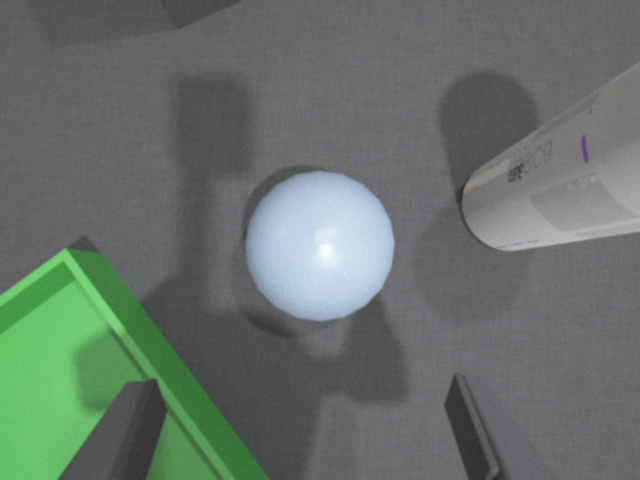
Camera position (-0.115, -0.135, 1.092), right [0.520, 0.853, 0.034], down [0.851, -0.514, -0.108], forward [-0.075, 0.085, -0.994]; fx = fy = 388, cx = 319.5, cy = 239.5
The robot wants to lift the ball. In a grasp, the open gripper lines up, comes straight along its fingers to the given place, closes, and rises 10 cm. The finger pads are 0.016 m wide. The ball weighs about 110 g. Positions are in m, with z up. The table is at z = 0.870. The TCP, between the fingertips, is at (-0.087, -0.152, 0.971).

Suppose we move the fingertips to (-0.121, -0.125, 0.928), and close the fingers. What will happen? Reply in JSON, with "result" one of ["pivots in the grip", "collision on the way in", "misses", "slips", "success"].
{"result": "slips"}

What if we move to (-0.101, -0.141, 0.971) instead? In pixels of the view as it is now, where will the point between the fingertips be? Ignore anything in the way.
(314, 332)

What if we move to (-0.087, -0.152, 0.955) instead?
(307, 378)
